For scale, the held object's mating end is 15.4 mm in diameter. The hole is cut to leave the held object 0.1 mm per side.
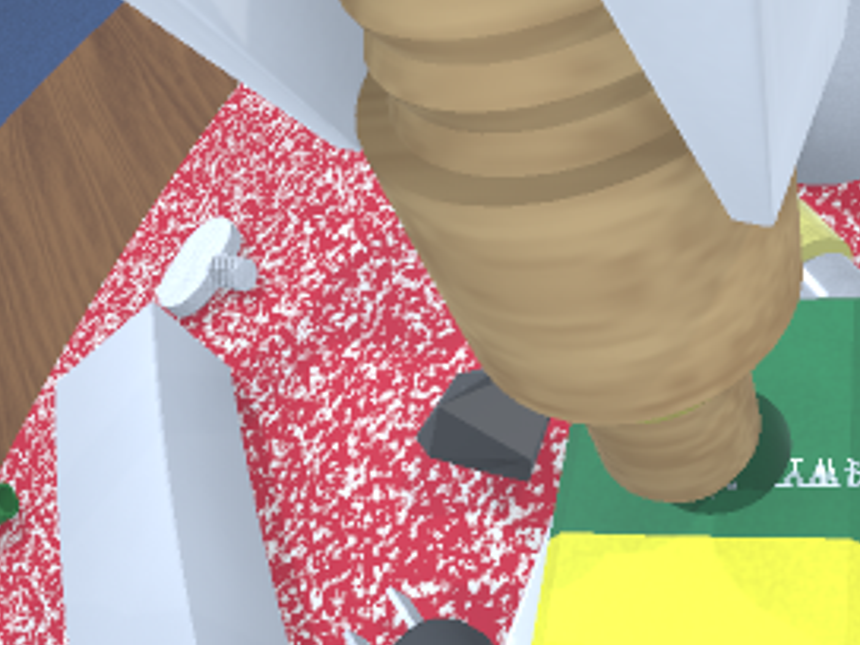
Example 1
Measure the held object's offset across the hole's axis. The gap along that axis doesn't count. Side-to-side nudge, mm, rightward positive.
3 mm

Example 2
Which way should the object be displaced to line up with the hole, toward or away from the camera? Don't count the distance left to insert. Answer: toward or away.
away
